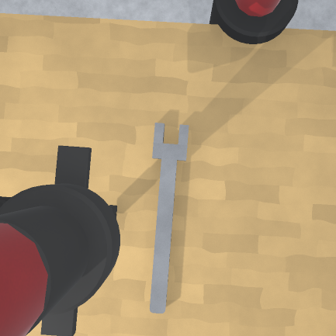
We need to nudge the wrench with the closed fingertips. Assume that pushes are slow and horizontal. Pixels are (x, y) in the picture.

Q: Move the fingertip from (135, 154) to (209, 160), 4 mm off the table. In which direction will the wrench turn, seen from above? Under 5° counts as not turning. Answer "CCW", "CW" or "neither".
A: CW

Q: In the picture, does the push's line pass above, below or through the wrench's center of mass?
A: Above it

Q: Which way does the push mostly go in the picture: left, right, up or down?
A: right
